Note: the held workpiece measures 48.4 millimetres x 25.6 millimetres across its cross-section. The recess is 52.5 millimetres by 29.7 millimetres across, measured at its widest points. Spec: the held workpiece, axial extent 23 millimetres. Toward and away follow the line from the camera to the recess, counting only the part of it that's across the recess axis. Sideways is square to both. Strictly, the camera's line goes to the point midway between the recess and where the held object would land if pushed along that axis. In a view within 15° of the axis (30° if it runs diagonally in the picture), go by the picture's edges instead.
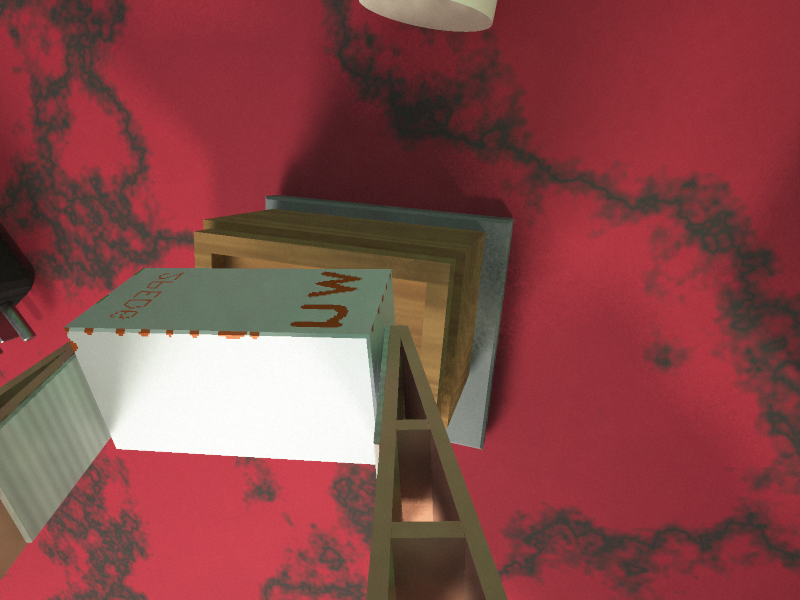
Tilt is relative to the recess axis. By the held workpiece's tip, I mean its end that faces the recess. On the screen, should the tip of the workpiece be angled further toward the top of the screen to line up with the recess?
No
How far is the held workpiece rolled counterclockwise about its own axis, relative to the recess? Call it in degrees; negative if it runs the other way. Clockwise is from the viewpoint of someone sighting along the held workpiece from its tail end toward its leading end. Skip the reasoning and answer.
4
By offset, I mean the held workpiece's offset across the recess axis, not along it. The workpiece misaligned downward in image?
No
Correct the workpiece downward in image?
Yes
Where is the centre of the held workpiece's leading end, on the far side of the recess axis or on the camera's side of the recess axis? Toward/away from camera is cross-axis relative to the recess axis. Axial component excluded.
Camera's side
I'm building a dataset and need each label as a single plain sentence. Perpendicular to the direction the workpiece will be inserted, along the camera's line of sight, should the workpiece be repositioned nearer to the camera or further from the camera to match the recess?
It should be repositioned further from the camera.
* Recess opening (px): (311, 329)
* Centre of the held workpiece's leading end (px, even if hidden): (275, 326)
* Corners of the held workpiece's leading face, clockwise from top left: (147, 268), (389, 270), (397, 380), (180, 372)
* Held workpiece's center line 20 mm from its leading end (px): (233, 389)
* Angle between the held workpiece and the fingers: 6°
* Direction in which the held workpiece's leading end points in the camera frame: [0.13, -0.48, 0.87]
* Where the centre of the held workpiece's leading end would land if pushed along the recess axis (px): (311, 305)
